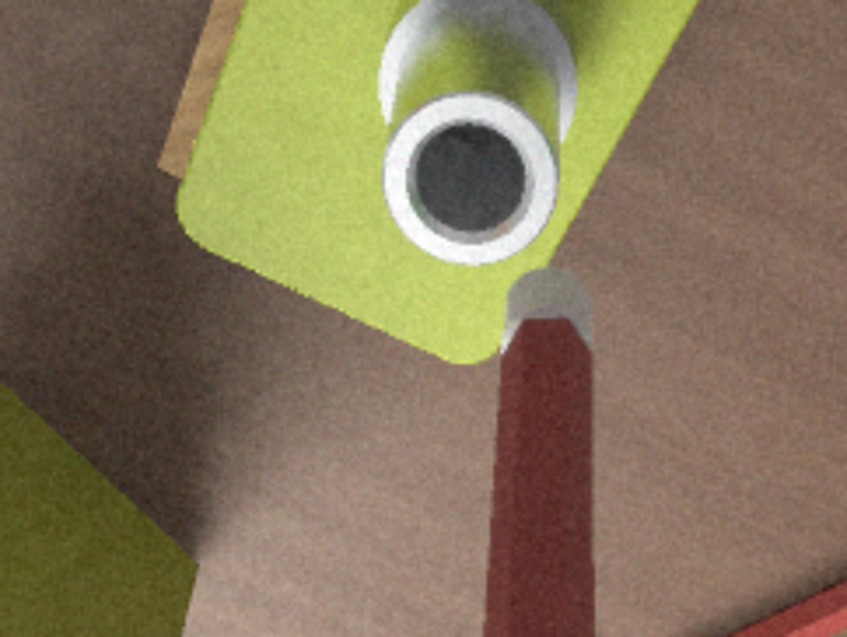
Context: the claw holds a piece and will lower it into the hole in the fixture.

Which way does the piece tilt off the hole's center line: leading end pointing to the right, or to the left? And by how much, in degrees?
right, 1°
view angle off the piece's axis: 30°
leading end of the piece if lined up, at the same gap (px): [462, 269]
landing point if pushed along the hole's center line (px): [549, 215]

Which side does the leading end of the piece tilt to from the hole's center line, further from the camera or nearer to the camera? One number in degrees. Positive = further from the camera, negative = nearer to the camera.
0

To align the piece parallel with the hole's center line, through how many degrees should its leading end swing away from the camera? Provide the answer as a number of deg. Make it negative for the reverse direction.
0
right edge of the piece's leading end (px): [582, 304]
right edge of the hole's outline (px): [525, 186]
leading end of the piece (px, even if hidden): [548, 302]

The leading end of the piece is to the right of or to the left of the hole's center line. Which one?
right

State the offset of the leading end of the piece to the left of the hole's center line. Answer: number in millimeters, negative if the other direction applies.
-9
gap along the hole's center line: 18 mm
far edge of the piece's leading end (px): [546, 333]

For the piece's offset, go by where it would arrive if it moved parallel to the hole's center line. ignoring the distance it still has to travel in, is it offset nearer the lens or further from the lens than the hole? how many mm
further from the lens, 3 mm
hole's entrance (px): [470, 183]
